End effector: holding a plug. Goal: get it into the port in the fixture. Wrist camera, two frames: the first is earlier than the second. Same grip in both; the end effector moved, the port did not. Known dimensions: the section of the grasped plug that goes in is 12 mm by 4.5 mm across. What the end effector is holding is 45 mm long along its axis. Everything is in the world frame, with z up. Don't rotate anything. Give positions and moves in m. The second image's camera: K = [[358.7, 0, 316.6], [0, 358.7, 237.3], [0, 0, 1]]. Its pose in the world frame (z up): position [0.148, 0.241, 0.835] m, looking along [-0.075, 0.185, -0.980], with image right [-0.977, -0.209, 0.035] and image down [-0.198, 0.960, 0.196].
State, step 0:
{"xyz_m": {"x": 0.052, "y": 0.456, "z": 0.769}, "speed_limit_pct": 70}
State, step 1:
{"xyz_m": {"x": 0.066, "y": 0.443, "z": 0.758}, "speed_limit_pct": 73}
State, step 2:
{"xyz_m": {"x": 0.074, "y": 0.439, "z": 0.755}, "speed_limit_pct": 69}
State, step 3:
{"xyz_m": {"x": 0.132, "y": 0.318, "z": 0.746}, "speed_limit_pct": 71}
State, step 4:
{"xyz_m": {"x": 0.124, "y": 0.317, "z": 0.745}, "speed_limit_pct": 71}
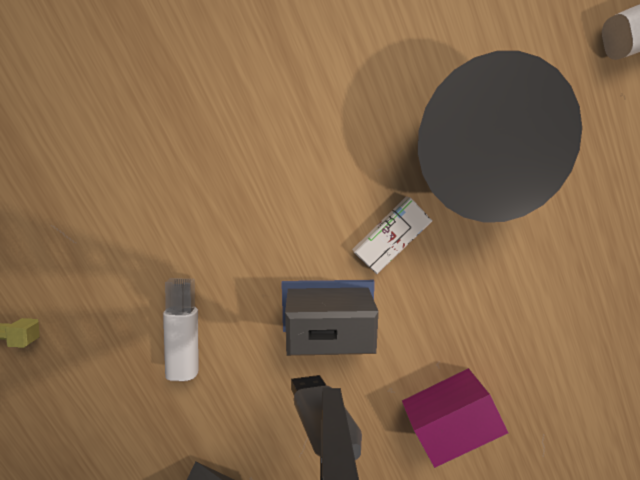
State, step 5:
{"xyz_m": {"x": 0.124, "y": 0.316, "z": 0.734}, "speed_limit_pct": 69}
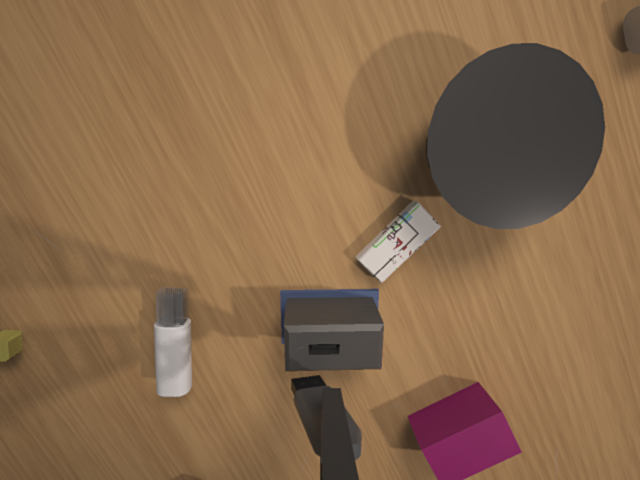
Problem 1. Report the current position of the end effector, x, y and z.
{"x": 0.124, "y": 0.316, "z": 0.734}
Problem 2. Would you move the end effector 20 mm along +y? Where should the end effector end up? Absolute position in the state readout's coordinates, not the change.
{"x": 0.124, "y": 0.336, "z": 0.734}
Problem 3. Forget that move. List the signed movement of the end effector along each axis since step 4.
{"x": 0.000, "y": -0.001, "z": -0.011}
